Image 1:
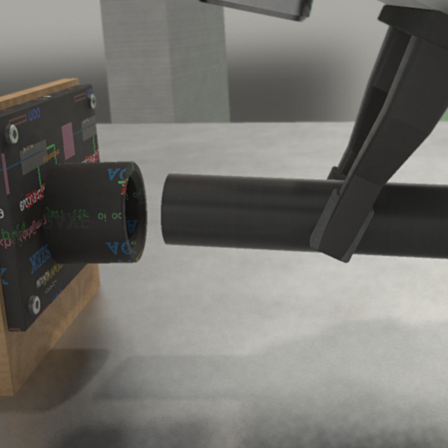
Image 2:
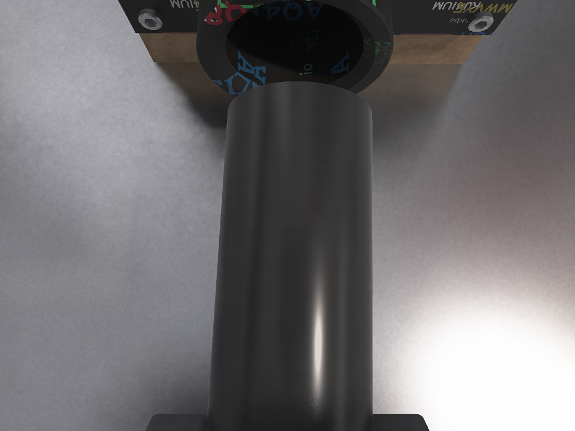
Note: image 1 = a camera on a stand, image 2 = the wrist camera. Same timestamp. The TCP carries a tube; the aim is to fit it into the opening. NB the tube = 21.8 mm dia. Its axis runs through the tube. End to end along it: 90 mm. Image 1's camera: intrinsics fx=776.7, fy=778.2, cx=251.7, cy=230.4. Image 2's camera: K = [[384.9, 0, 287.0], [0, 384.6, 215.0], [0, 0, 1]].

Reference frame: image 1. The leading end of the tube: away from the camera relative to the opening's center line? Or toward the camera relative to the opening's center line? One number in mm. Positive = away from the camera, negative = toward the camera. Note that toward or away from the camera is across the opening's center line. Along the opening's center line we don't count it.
0.6

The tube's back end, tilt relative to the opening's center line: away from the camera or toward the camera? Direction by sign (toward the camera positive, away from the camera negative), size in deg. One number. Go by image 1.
1
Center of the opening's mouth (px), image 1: (135, 212)
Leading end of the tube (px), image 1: (169, 209)
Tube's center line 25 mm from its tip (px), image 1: (250, 212)
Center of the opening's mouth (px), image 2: (294, 61)
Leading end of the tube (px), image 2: (299, 118)
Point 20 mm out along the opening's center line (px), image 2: (294, 179)
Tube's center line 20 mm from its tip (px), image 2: (295, 248)
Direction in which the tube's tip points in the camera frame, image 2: [0.04, -0.98, 0.17]
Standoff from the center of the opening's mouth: 10.2 mm
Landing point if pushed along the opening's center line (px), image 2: (299, 59)
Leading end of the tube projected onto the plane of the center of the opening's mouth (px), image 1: (136, 209)
